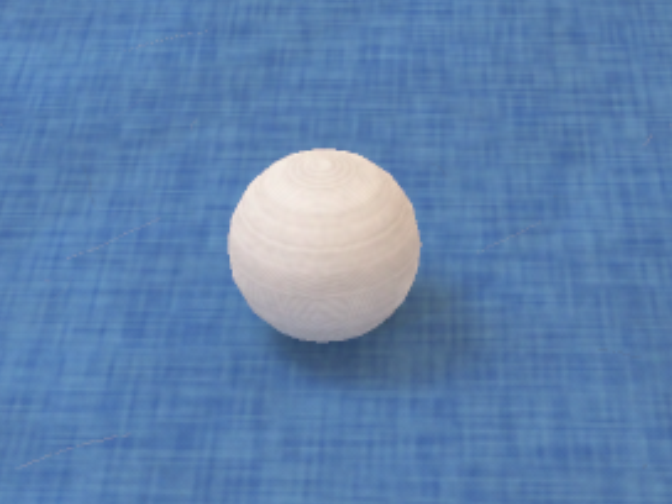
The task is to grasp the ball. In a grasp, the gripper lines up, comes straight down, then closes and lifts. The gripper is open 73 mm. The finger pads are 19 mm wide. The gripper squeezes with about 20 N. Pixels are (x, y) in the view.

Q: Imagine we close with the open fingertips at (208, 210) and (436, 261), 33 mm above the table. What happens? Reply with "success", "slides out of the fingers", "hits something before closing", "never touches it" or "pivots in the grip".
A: success
